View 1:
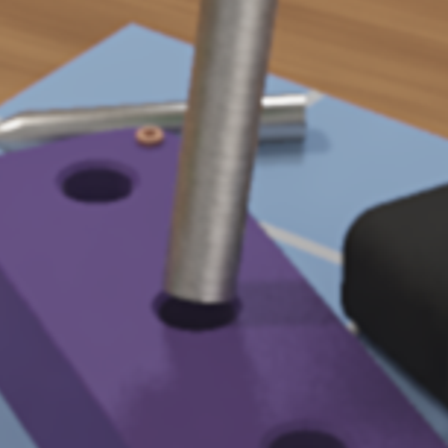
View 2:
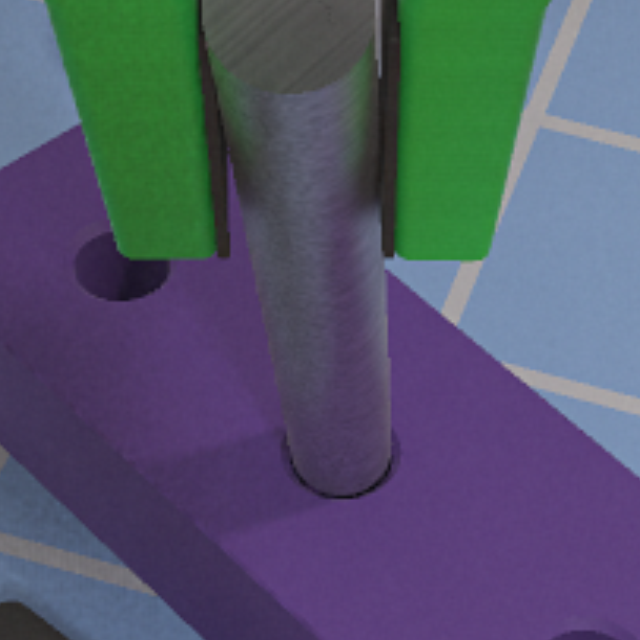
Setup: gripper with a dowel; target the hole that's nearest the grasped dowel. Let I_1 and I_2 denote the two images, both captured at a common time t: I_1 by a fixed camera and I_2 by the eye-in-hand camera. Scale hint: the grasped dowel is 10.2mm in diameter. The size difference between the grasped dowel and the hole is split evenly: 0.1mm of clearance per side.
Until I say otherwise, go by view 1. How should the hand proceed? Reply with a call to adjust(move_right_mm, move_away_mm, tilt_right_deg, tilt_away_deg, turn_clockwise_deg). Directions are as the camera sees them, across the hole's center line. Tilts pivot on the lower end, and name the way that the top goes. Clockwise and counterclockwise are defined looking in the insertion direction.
adjust(-0.2, -0.9, -7, -19, 0)
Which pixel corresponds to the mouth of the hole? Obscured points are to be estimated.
(196, 306)
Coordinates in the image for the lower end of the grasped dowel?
(198, 291)
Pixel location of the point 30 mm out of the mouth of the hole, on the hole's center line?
(198, 111)
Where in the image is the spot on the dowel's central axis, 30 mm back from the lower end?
(229, 71)
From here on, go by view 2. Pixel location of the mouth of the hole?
(340, 452)
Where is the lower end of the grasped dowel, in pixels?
(341, 445)
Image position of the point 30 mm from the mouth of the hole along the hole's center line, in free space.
(331, 206)
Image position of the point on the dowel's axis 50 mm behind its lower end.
(307, 171)
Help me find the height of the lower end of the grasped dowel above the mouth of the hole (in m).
0.0019 m
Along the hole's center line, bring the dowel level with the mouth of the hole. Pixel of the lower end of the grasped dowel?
(341, 459)
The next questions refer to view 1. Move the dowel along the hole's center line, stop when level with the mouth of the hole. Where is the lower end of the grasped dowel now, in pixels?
(198, 303)
